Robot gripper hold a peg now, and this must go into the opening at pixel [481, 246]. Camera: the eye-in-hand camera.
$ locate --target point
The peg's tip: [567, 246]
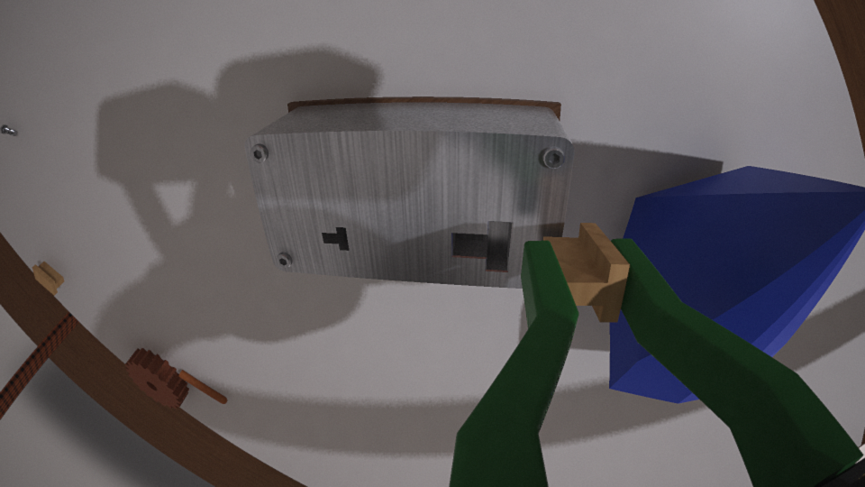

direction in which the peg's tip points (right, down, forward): [0.10, -0.37, 0.93]
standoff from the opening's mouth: 3 mm
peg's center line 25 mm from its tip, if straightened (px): [581, 304]
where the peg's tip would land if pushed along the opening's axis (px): [566, 241]
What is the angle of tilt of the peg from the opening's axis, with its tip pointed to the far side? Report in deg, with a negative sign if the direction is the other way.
11
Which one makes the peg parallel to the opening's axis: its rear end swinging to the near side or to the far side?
far side
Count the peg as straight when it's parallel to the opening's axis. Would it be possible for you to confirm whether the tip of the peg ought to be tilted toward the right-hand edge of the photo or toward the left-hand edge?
It ought to be tilted toward the right-hand edge.
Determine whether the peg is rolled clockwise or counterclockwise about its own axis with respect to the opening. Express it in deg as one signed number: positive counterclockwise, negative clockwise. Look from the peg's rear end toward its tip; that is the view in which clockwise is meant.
1
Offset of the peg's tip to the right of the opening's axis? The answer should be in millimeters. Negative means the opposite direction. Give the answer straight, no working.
25
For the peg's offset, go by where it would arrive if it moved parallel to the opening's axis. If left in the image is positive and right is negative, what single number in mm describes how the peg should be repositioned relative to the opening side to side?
+25 mm
